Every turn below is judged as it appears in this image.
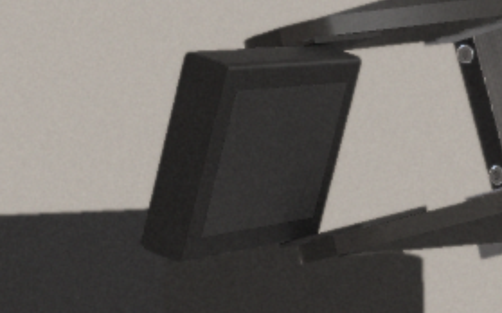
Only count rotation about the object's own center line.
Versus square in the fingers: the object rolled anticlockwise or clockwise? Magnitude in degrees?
32° clockwise
